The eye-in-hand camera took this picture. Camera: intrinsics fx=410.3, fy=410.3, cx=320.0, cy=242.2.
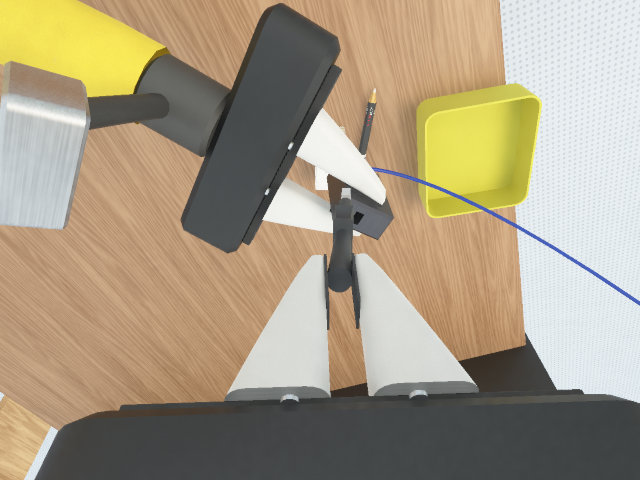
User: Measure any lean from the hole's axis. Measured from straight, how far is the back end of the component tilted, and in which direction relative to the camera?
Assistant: 6.6°, toward the camera
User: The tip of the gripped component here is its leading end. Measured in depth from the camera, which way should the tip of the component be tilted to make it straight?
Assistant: Toward the camera
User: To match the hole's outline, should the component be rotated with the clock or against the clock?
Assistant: with
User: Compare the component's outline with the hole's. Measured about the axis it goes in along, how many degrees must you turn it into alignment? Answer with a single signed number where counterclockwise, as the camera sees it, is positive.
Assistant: -29.4 degrees
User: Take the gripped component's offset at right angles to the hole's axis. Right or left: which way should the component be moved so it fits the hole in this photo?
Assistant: right
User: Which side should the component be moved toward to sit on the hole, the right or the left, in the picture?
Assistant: right
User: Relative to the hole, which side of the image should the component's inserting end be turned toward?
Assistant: Left
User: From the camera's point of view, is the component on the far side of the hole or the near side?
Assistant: The near side
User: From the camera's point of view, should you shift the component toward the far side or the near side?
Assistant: The far side
